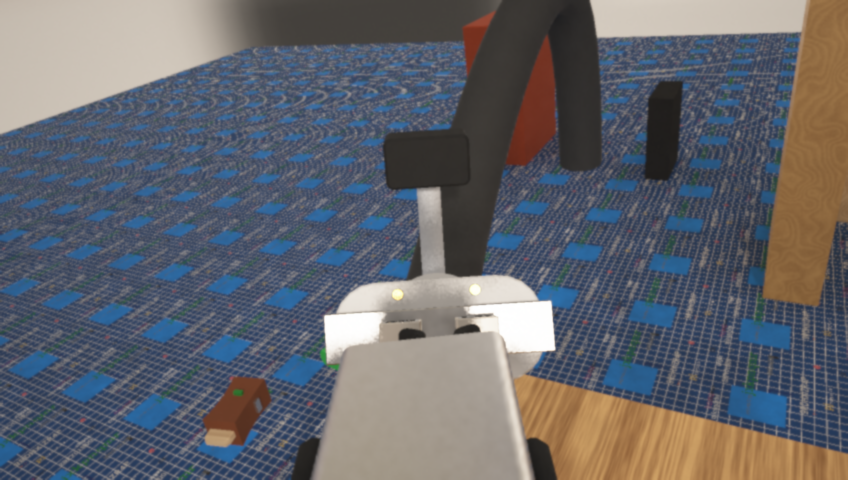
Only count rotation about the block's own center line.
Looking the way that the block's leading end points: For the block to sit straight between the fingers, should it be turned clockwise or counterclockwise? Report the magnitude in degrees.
7.2° clockwise

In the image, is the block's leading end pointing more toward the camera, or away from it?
Away
